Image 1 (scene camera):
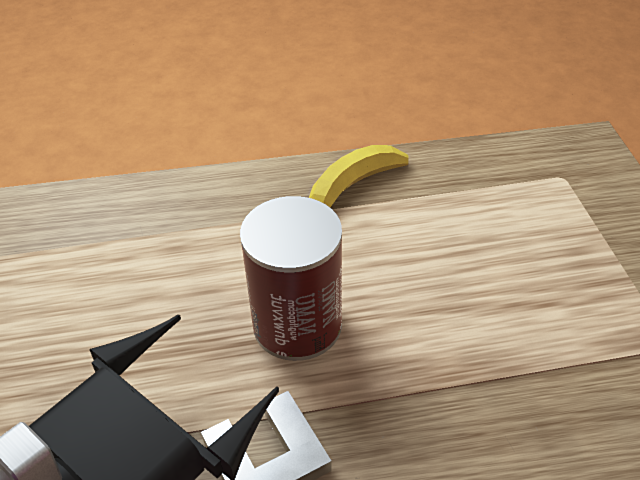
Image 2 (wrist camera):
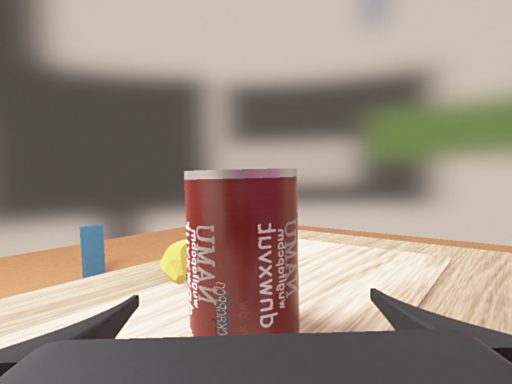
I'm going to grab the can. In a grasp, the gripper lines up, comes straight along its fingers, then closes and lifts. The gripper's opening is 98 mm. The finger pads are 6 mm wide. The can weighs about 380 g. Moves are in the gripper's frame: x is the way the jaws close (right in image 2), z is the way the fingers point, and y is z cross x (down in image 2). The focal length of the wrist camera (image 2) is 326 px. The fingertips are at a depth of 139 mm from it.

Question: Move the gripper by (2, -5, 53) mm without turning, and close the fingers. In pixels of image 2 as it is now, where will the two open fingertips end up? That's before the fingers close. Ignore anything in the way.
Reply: (172, 256) and (339, 252)

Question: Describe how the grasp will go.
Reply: A finger catches its edge, and pushes it aside.

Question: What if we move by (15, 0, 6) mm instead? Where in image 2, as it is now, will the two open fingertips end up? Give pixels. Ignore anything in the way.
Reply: (177, 294) and (397, 287)

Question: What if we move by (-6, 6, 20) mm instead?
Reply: (140, 296) and (342, 290)

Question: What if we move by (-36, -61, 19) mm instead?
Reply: (71, 158) and (279, 153)

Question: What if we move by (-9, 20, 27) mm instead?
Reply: (142, 318) and (333, 312)

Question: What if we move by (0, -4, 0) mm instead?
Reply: (140, 291) and (370, 285)

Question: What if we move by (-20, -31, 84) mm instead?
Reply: (150, 208) and (295, 204)

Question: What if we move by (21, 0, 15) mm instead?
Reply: (195, 286) and (402, 280)
